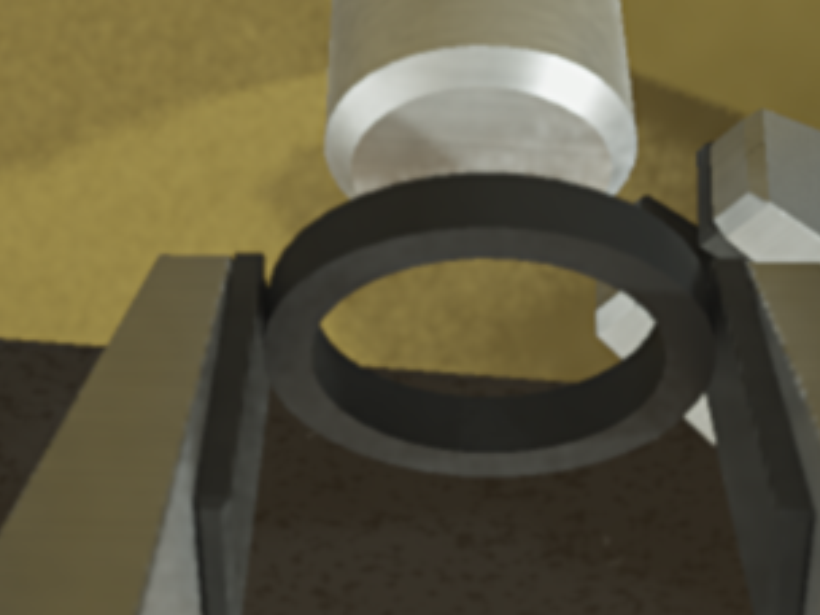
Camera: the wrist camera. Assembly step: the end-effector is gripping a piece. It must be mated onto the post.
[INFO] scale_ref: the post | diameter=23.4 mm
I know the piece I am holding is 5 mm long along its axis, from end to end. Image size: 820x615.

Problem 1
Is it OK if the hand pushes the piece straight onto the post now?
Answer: Yes. It's lined up and straight, so push it straight on.
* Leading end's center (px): x=484, y=305
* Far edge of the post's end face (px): x=482, y=248
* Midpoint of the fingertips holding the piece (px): x=484, y=314
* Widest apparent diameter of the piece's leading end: 439 px
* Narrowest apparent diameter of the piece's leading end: 251 px
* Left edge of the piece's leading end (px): x=268, y=306
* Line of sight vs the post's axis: 52°
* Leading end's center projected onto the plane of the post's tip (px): x=480, y=173
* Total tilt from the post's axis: 0°
